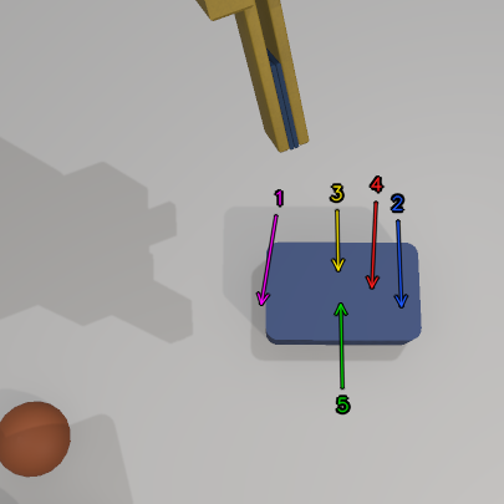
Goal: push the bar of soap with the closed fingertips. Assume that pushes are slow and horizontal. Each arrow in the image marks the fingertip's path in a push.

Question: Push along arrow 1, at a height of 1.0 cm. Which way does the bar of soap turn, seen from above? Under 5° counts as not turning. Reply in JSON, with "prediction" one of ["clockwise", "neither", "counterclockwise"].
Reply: {"prediction": "counterclockwise"}

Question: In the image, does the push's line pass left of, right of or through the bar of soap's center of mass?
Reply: Left of it

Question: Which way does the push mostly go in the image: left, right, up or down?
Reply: down

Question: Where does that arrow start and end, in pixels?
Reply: From (276, 215) to (261, 303)
